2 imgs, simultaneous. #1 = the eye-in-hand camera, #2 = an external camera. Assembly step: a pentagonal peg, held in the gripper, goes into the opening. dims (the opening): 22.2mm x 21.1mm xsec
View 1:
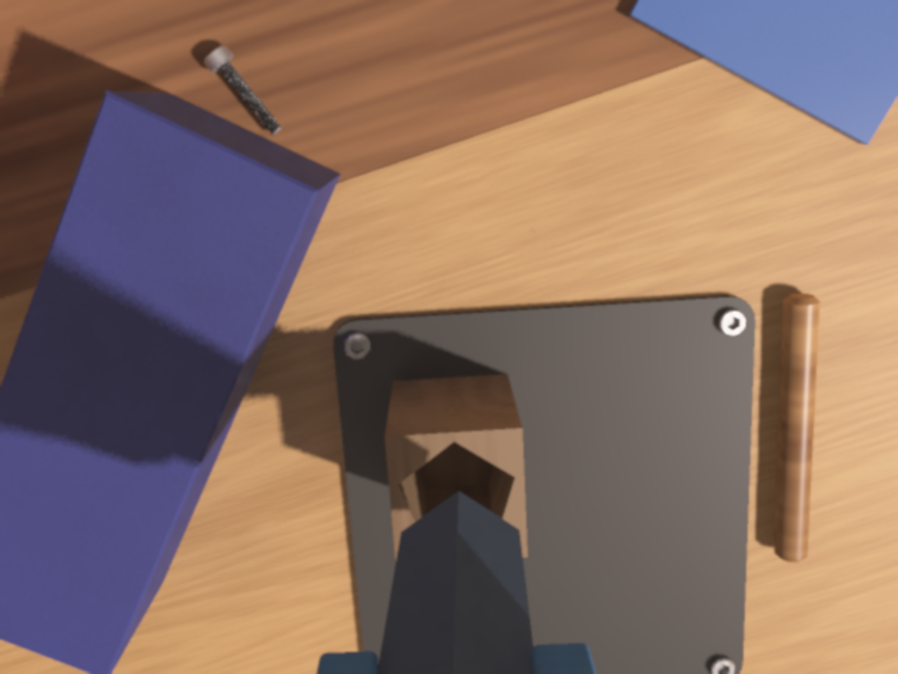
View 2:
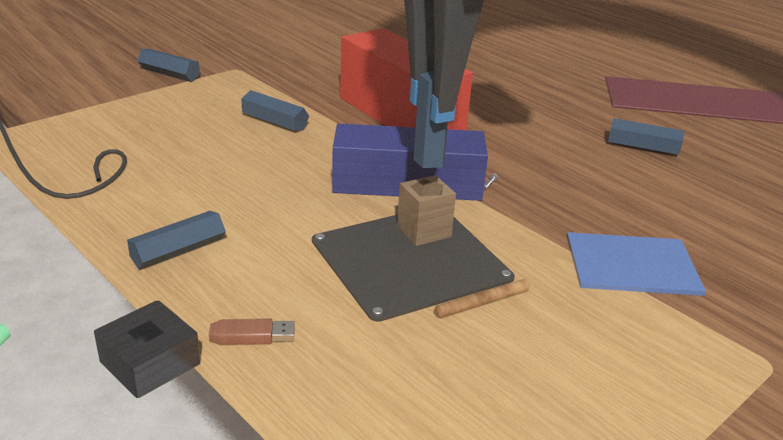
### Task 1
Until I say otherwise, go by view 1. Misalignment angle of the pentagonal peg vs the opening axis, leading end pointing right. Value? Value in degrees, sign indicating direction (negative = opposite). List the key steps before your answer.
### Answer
Leading end at (460, 548)
30 mm back along its center line: (458, 657)
If it were straight, that would be at (467, 660)
The difference has a component of 9.0 px left
At about 7.42 px/mm, that's 9.0 / 7.42 = 1.2 mm
Its rear end leans asin(1.2 / 30) = 2° that way, so its leading end points right
So: 2
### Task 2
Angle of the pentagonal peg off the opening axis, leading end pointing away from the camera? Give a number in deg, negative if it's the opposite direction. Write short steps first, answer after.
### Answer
Leading end at (460, 548)
30 mm back along its center line: (458, 657)
If it were straight, that would be at (467, 660)
The difference has a component of 3.4 px closer to the camera
At about 6.42 px/mm, that's 3.4 / 6.42 = 0.5 mm
Its rear end leans asin(0.5 / 30) = 1° that way, so its leading end points farther from the camera
So: 1
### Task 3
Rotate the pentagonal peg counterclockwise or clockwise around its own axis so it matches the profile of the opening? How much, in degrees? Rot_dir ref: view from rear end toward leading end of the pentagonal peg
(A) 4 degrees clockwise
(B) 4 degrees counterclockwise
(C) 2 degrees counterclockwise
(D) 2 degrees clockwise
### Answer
C
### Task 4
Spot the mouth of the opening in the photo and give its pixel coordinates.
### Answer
(457, 498)
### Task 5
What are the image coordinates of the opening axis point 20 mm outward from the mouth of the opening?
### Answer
(460, 551)
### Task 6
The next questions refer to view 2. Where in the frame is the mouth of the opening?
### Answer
(427, 188)
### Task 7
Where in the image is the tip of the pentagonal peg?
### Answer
(430, 161)
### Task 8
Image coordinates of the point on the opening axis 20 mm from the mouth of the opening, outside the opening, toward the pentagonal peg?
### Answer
(430, 160)
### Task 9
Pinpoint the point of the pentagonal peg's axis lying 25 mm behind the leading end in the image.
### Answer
(432, 124)
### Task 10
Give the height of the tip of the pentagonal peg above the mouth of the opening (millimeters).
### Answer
19.2 mm
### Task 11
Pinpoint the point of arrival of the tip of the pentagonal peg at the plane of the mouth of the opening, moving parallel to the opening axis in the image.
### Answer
(427, 188)
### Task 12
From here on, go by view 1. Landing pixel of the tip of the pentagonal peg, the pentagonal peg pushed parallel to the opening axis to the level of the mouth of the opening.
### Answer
(457, 497)
